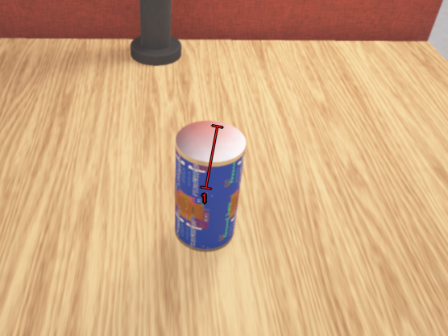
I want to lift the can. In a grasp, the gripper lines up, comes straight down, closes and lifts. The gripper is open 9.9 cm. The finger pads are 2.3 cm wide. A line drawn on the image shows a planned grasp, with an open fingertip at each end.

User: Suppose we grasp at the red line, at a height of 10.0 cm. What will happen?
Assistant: It's held firmly, and lifts cleanly.
